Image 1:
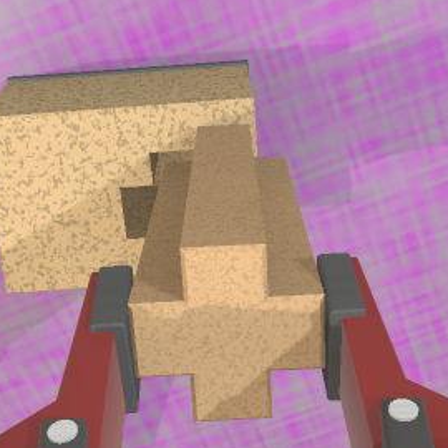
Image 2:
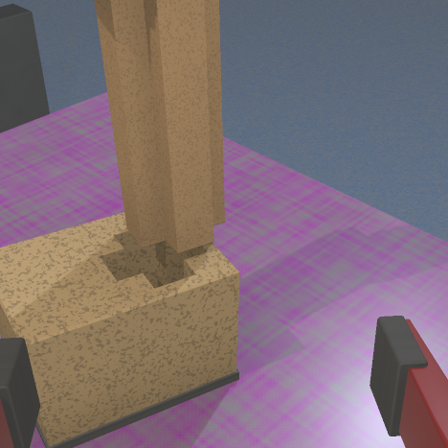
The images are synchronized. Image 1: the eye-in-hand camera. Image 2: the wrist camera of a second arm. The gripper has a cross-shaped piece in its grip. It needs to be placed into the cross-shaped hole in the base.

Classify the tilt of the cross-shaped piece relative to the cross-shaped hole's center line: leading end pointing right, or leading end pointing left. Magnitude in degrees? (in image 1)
right, 1 degree
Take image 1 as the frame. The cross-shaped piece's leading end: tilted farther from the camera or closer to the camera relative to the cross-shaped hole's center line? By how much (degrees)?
farther, 3 degrees
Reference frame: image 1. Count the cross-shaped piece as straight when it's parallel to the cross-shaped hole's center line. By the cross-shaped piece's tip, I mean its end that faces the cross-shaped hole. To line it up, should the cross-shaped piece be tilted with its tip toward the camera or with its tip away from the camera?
Tilt it 3° with its tip toward the camera.
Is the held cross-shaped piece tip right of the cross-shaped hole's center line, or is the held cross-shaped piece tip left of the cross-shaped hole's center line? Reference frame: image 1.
right
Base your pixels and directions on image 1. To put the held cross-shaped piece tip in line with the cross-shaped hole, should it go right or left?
left
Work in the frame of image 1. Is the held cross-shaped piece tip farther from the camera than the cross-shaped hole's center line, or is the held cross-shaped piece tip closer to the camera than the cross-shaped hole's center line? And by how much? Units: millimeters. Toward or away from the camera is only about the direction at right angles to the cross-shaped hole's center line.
closer, 10 mm
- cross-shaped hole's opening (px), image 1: (183, 209)
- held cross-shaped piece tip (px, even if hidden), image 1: (226, 183)
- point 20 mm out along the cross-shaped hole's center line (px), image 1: (182, 231)
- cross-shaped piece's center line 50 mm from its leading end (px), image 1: (227, 235)
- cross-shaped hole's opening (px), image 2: (153, 254)
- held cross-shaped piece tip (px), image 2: (176, 226)
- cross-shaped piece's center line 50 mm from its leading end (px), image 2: (166, 107)
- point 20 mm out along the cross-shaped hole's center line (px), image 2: (150, 211)
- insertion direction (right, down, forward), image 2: [-0.01, 0.72, 0.70]
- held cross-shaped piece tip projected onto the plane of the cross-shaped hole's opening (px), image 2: (176, 233)
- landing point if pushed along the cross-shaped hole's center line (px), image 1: (226, 180)
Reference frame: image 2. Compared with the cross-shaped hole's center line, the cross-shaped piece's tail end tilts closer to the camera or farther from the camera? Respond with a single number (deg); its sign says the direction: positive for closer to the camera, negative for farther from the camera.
-2
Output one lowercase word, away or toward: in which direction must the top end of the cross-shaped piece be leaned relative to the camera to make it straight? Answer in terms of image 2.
toward
